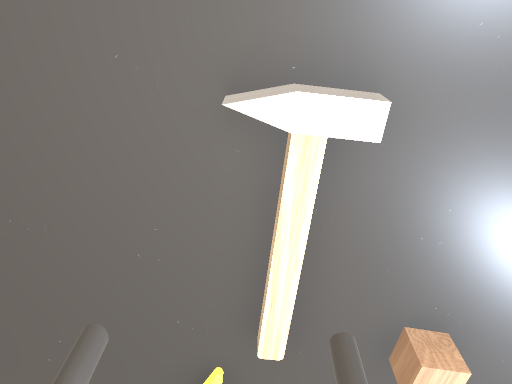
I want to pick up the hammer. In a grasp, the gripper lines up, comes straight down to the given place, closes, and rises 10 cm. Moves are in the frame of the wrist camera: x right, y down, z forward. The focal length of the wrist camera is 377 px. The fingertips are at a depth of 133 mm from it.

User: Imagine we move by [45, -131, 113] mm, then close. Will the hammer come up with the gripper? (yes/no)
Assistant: no
